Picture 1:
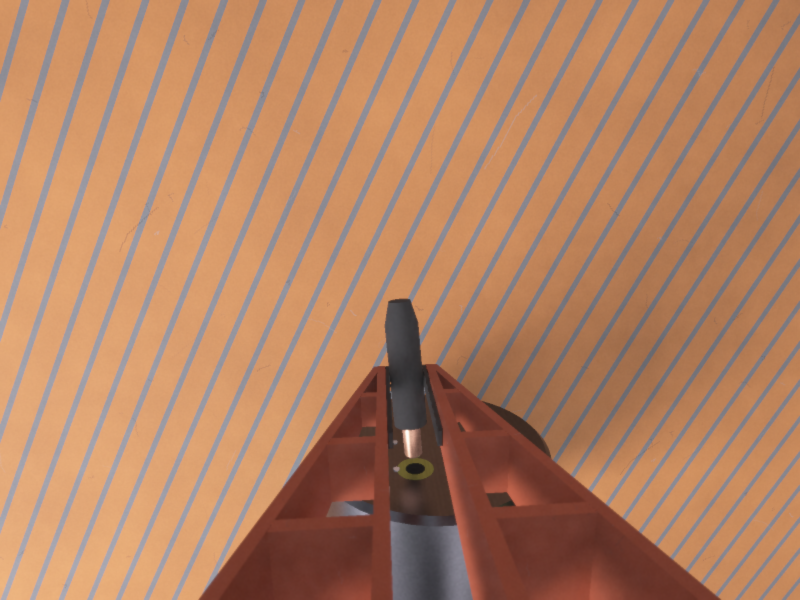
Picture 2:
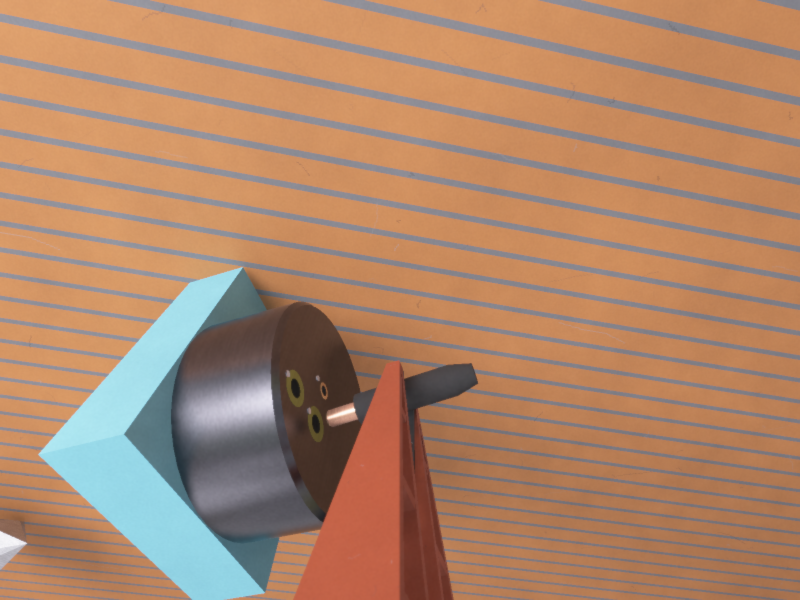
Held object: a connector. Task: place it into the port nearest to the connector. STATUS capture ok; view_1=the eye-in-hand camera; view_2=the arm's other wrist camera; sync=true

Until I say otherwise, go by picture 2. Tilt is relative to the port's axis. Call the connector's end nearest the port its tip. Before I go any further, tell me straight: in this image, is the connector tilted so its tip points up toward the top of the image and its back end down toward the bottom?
No
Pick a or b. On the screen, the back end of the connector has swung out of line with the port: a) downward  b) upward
b
